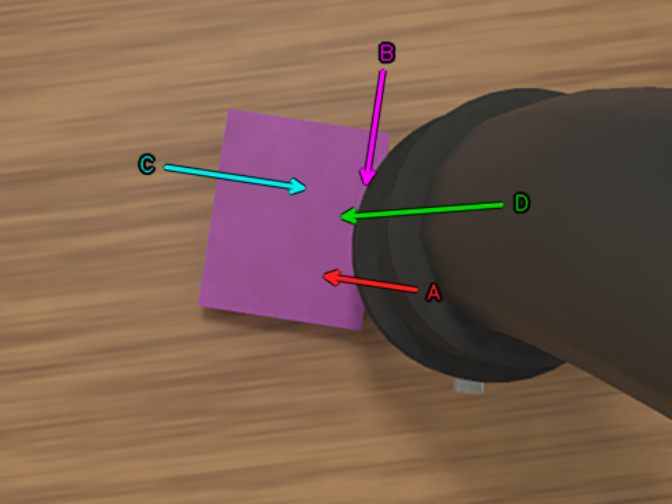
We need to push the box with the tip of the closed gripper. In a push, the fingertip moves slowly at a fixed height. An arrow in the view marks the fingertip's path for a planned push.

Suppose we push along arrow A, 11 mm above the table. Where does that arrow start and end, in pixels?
From (415, 289) to (326, 276)

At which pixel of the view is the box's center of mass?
(294, 221)

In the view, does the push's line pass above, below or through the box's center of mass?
Below it

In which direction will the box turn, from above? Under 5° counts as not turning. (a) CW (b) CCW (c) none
a
